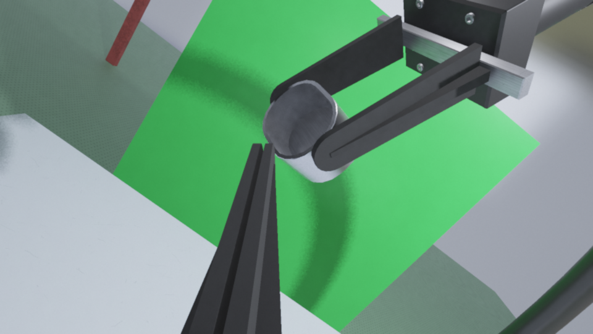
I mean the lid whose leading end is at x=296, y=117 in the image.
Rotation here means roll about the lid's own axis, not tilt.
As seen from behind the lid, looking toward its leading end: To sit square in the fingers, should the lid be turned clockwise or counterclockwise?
Clockwise
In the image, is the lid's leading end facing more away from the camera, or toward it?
Toward
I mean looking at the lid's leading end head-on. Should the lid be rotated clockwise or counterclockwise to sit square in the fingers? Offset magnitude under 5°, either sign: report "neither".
neither
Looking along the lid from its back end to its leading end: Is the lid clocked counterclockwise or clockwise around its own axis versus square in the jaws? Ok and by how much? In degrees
Counterclockwise, 3°
